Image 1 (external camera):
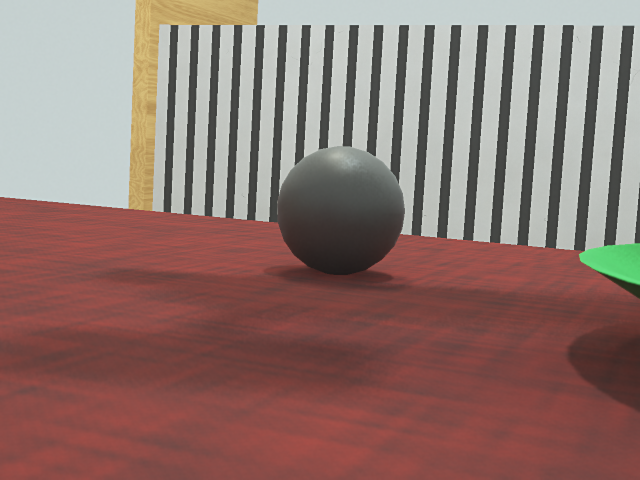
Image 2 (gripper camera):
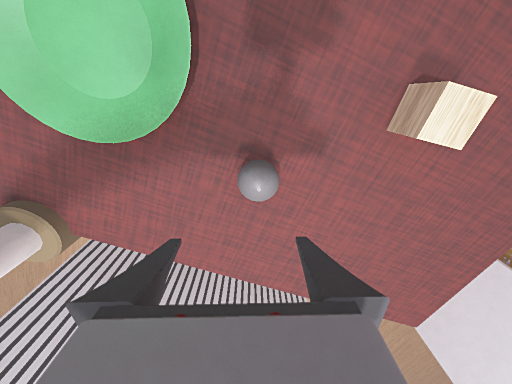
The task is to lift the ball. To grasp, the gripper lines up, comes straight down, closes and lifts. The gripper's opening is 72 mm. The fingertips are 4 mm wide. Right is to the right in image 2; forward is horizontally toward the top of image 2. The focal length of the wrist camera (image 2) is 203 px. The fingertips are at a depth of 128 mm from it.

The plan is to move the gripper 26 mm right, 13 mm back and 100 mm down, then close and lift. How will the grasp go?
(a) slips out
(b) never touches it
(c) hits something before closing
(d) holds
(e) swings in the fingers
a

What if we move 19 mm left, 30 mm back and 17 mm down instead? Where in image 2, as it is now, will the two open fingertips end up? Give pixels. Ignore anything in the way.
(170, 257) and (264, 255)

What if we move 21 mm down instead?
(190, 221) and (289, 219)

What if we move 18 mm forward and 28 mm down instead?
(190, 195) and (290, 193)

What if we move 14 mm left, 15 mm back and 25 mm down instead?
(176, 235) and (269, 233)

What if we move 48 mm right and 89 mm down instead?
(255, 184) and (325, 183)

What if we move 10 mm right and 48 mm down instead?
(211, 203) and (296, 202)

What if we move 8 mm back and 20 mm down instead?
(191, 231) and (289, 229)

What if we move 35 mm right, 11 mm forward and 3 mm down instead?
(236, 222) and (351, 221)
